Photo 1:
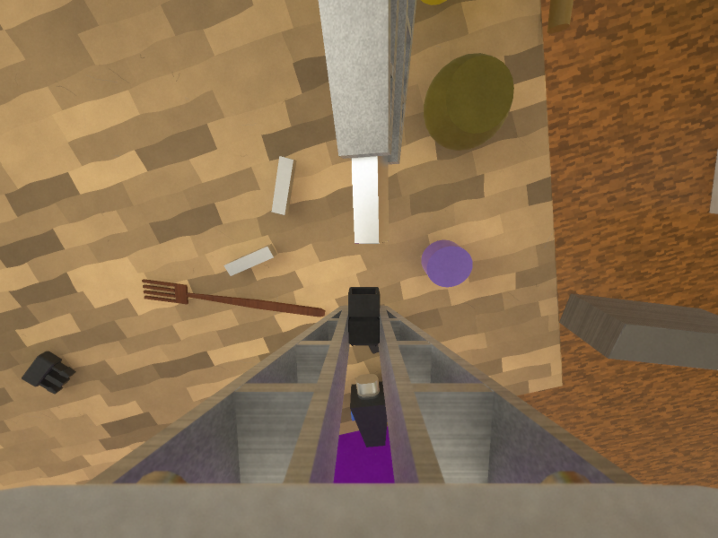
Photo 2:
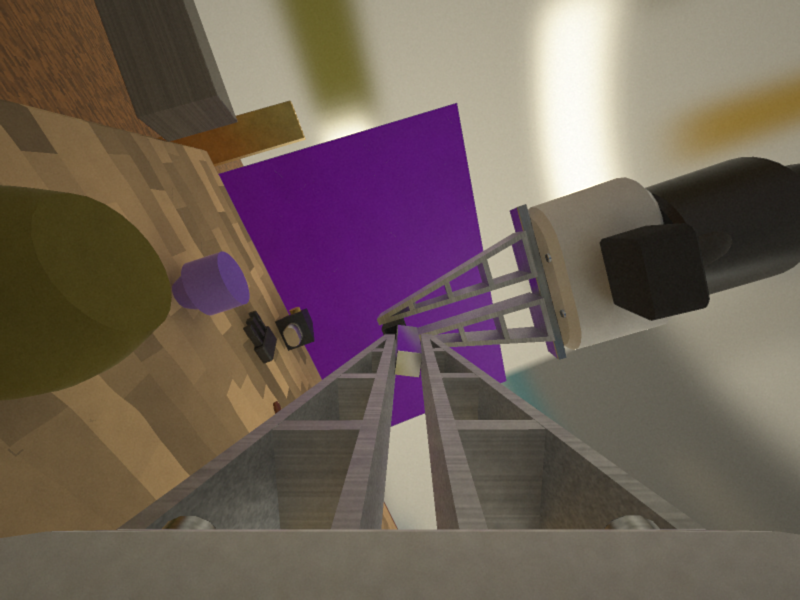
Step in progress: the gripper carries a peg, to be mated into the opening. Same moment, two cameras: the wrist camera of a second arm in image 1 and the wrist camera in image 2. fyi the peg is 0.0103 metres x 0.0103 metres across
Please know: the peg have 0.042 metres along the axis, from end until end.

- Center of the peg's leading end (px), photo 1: (372, 242)
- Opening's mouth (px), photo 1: (364, 290)
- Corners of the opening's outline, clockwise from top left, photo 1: (352, 287), (375, 287), (376, 294), (351, 294)
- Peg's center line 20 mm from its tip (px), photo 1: (370, 190)
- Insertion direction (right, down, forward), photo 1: [0.00, 0.98, 0.18]
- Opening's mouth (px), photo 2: (394, 334)
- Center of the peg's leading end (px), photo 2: (406, 335)
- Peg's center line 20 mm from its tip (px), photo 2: (407, 346)
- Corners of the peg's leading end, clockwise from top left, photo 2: (397, 324), (416, 327), (414, 345), (395, 342)
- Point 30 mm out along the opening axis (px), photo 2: (392, 349)
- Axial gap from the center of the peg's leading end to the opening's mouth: 22.3 mm
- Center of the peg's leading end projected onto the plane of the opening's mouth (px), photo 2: (406, 325)
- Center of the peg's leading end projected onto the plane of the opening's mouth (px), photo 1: (371, 296)
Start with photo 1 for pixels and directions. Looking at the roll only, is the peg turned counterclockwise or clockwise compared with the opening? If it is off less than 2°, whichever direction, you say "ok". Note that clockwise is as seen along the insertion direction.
Clockwise
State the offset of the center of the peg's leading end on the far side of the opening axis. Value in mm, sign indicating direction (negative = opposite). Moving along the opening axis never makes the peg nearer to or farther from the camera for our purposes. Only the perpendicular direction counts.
-8.5
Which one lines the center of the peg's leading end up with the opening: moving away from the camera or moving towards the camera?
Away
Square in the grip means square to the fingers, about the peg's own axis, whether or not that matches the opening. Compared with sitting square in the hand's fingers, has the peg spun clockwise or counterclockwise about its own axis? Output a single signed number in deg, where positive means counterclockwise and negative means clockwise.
-8
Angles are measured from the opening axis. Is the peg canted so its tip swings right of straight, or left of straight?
Right
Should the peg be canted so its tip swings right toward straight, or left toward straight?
Left
